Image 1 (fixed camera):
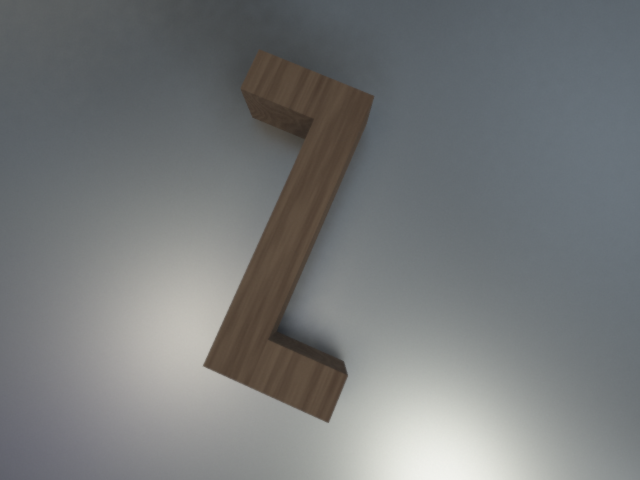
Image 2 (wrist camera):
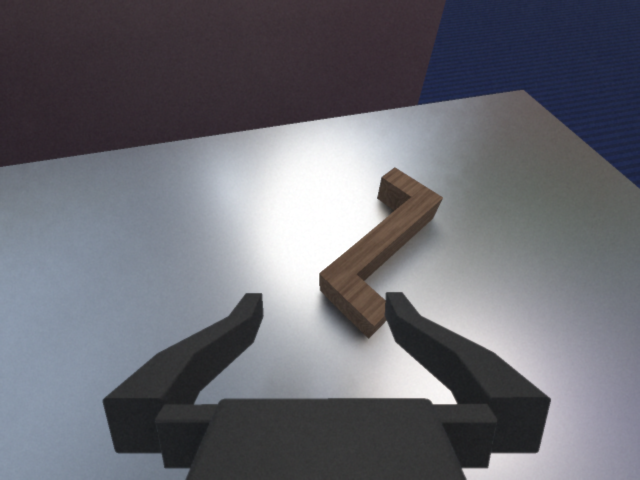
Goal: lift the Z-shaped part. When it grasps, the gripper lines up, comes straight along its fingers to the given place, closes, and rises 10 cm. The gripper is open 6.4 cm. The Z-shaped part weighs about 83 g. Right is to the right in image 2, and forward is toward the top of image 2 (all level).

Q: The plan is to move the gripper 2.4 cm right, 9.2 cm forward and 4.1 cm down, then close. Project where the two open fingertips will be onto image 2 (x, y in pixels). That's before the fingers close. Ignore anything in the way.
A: [313, 217] and [392, 217]

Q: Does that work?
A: No.

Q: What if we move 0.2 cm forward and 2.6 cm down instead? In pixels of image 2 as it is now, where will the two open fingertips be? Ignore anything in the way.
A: [270, 318] and [377, 318]

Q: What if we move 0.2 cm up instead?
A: [262, 303] and [385, 302]

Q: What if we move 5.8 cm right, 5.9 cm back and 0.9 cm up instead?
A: [392, 441] and [560, 441]

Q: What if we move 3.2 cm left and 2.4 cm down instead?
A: [215, 321] and [323, 320]
